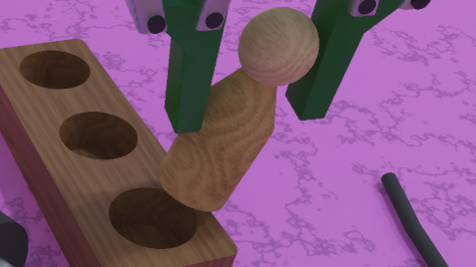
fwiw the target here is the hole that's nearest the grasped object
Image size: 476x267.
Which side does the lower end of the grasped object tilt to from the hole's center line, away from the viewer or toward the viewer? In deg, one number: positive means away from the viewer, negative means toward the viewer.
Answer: -9
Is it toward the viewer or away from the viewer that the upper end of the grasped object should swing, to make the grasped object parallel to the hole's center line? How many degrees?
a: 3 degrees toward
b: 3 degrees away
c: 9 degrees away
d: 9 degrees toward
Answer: d
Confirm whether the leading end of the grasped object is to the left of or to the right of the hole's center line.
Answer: Right
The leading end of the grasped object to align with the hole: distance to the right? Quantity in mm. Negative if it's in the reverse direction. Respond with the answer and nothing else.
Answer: -9
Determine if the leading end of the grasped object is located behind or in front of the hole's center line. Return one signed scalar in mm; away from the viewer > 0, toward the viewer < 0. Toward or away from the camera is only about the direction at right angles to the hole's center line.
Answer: 11
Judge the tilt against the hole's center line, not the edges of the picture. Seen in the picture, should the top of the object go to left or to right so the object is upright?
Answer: left
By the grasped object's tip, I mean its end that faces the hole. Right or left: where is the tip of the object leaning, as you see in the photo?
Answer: left
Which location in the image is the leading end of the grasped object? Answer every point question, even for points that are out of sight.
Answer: (190, 187)
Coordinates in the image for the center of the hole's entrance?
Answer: (152, 216)
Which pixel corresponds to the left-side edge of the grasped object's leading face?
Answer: (158, 171)
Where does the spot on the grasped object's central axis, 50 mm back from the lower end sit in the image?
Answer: (271, 56)
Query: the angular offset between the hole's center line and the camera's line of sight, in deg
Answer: 48 degrees
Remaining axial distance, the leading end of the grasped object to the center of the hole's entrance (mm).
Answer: 7 mm
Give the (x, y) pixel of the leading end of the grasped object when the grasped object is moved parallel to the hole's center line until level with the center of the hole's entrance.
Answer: (185, 203)
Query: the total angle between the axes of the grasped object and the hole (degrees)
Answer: 17 degrees
